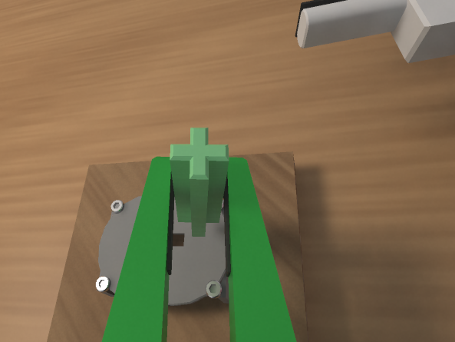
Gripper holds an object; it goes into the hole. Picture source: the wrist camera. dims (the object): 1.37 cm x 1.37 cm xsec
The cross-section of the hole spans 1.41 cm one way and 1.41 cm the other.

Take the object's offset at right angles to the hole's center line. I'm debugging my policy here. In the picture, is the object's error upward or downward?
Upward
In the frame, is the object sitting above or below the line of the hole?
Above
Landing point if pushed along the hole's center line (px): (206, 228)
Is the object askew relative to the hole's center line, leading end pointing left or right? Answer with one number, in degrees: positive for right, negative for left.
-15
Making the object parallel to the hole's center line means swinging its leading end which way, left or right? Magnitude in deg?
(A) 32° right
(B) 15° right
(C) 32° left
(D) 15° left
B
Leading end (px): (198, 217)
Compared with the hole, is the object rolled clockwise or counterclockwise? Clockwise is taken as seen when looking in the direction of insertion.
Counterclockwise
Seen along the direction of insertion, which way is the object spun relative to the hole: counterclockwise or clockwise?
It's spun counterclockwise.
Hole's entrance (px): (165, 239)
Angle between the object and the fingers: 90°
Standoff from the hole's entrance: 11.7 mm
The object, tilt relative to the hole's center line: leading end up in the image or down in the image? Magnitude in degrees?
Up, 2°
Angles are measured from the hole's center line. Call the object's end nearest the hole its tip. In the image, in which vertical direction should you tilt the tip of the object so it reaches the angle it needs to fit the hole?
Down
